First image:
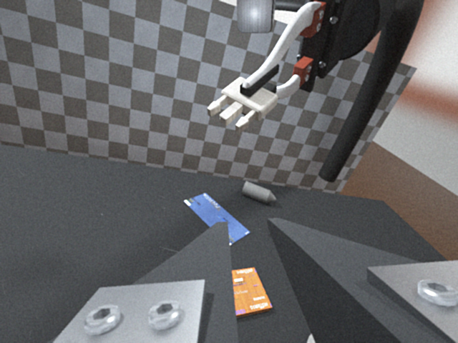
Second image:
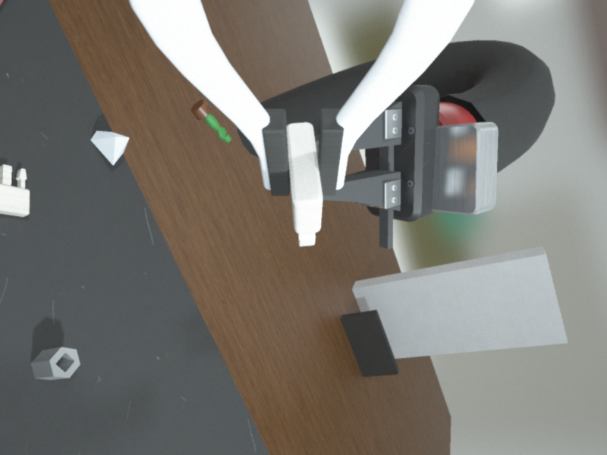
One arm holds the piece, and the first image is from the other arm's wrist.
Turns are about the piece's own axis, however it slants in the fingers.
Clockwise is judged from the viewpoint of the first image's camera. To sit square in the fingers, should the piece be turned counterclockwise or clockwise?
counterclockwise
